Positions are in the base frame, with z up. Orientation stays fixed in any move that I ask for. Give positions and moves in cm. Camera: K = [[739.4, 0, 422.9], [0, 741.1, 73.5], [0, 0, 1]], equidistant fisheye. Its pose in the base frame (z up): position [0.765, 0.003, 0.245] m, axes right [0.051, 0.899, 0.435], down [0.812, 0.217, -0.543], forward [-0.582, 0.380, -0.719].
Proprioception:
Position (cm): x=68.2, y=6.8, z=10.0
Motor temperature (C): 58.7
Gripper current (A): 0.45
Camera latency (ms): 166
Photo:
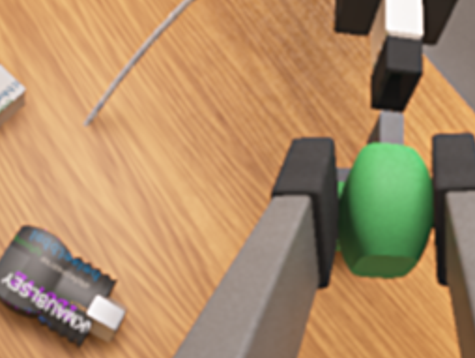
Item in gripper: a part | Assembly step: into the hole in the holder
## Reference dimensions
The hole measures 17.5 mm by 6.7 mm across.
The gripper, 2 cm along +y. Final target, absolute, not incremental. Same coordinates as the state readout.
x=68.2, y=8.8, z=10.0
